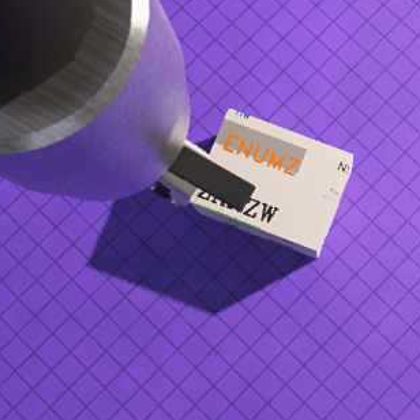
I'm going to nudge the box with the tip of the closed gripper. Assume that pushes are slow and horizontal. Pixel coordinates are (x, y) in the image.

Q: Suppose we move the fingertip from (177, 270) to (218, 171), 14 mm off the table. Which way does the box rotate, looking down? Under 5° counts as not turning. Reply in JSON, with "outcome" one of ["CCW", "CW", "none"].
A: {"outcome": "CW"}
